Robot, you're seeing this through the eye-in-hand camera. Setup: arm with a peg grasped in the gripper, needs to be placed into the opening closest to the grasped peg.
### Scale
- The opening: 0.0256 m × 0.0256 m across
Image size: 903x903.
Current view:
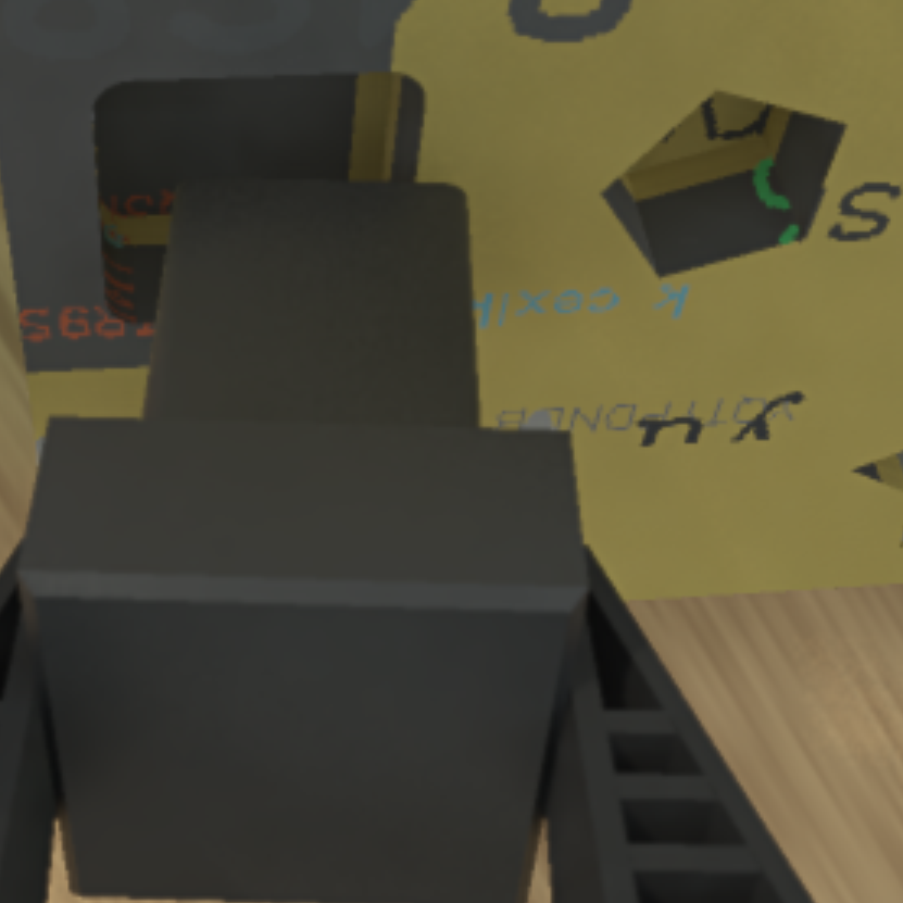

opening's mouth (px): [257, 207]
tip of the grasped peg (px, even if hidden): [318, 299]
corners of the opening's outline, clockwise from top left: [89, 82], [430, 70], [398, 312], [107, 326]
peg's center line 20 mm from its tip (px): [312, 459]
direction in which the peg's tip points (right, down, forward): [0.04, -0.74, 0.67]
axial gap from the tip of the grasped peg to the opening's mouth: 4.5 mm
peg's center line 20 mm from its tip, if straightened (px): [348, 488]
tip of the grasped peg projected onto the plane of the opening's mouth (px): [313, 260]
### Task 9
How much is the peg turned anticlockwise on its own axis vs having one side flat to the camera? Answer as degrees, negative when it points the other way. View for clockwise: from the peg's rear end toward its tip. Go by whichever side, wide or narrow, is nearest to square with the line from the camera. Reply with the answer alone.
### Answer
1
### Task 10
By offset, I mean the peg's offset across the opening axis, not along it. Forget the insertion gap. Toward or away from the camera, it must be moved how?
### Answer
Toward the camera
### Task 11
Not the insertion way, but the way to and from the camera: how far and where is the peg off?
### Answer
6.7 mm too far from the camera
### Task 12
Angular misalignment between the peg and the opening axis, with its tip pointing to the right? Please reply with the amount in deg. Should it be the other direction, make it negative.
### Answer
7
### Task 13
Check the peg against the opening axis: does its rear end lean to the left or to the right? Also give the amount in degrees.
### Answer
7° left
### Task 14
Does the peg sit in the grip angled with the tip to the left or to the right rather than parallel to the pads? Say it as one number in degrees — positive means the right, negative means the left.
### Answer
1
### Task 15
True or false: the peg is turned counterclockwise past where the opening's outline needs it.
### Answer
True
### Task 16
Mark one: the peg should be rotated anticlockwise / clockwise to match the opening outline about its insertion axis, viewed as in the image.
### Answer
clockwise
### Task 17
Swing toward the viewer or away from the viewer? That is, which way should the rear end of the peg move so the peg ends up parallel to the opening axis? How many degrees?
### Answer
10° away
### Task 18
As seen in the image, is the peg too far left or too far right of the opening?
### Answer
Too far right
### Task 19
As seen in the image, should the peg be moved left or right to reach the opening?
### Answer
Left
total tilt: 12°
